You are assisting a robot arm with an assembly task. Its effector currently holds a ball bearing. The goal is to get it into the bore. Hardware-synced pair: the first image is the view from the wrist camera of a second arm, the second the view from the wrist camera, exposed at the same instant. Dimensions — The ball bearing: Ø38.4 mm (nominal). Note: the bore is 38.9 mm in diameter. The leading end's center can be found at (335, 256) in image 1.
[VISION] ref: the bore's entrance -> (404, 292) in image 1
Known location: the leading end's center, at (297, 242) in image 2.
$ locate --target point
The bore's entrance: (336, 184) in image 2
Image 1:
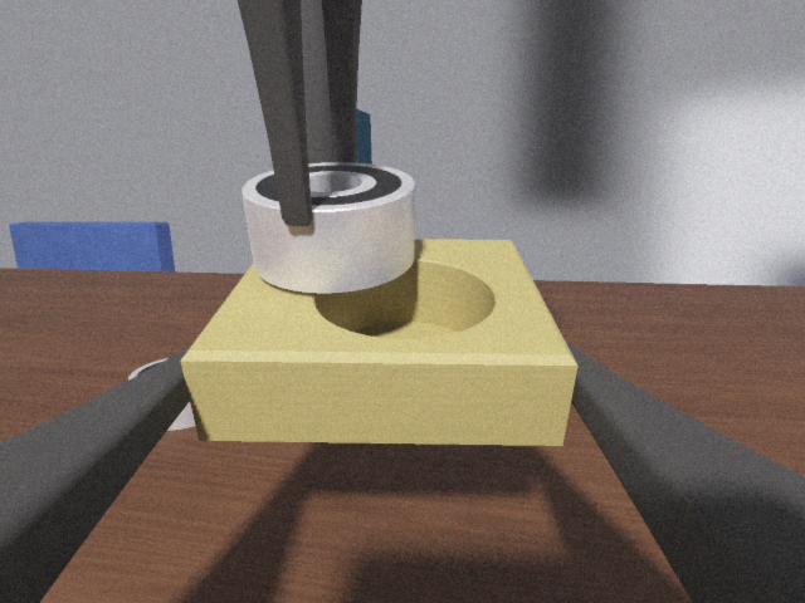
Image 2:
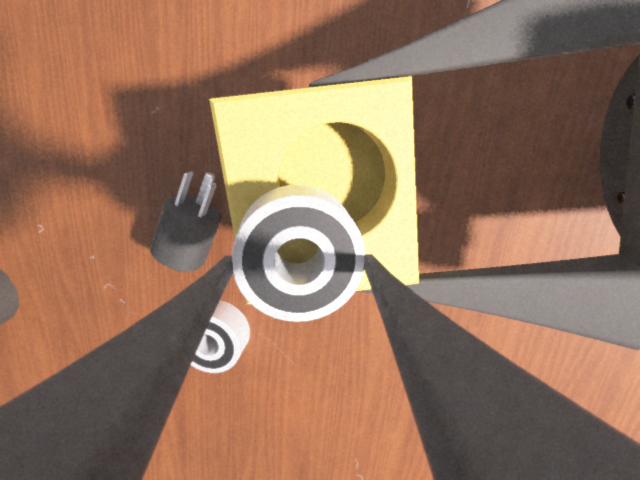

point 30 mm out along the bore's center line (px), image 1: (405, 150)
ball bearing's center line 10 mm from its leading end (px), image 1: (332, 216)
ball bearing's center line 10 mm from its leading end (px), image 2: (298, 252)
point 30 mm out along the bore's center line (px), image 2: (348, 205)
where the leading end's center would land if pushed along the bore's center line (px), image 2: (297, 240)
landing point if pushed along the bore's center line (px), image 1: (335, 264)
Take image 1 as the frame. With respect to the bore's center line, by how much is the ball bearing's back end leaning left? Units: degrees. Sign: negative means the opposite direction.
1
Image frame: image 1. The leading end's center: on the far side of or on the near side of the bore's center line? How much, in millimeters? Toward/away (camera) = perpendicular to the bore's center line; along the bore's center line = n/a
far side, 16.5 mm
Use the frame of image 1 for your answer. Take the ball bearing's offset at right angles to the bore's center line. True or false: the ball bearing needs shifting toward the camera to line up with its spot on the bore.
True
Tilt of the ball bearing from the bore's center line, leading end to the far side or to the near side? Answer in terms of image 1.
far side
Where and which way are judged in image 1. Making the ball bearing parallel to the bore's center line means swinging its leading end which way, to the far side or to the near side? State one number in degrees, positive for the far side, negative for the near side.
-2
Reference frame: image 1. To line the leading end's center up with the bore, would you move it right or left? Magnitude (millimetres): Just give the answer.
right, 15.7 mm
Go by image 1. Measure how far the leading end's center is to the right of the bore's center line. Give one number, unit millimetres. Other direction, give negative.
-15.7
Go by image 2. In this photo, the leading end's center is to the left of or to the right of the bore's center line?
left
